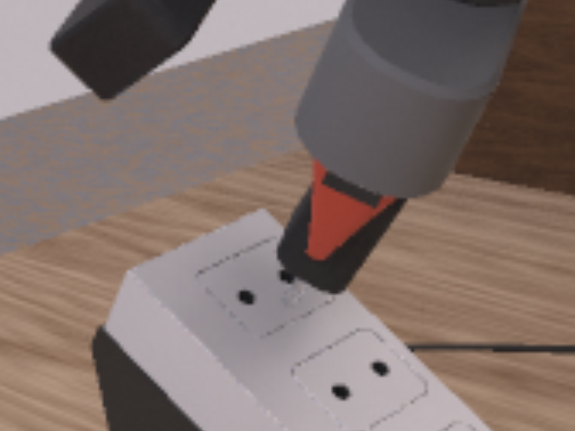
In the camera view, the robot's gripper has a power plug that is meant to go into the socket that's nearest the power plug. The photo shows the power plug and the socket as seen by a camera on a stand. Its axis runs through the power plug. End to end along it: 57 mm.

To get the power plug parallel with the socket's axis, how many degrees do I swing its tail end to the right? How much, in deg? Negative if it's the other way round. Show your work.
Tip at (294, 286)
10 mm back along its center line: (308, 264)
If it were straight, that would be at (304, 265)
The difference has a component of 3.7 px to the right
At about 3.17 px/mm, that's 3.7 / 3.17 = 1.2 mm
Its tail end leans asin(1.2 / 10) = 7° that way, so its tip points to the left
Answer: -7
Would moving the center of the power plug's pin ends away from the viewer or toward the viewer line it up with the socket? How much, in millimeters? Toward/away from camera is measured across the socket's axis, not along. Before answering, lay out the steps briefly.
Tip at (294, 286), socket at (267, 286)
Gap along the axis ≈ 8.5 mm
Pushed straight in, it lands at (285, 303)
Its miss has a component of 7.5 px toward the viewer
Scale that way ≈ 2.14 px/mm
Offset = 7.5 / 2.14 = 3.5 mm
Answer: 3.5 mm away
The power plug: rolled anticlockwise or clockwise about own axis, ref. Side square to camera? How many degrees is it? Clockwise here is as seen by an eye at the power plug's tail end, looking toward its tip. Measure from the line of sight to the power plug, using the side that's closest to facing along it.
7° anticlockwise
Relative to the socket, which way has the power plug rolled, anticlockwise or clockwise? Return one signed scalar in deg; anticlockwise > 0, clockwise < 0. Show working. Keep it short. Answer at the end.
Across its tip, its midline runs from (288, 282) to (300, 289)
Matched to the socket, that would run from (290, 281) to (298, 290)
So it's rolled about 29° anticlockwise
Answer: 29
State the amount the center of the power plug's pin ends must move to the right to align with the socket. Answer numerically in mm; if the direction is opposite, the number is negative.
-7.7
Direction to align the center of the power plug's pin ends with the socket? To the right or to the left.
Left
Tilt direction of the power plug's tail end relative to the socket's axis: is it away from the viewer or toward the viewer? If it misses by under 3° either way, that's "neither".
Away
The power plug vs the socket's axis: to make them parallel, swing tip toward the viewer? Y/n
No
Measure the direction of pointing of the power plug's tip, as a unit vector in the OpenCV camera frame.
[-0.54, 0.70, 0.47]
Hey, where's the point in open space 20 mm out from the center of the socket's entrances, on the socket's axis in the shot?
(286, 245)
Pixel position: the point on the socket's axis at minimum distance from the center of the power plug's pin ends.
(275, 269)
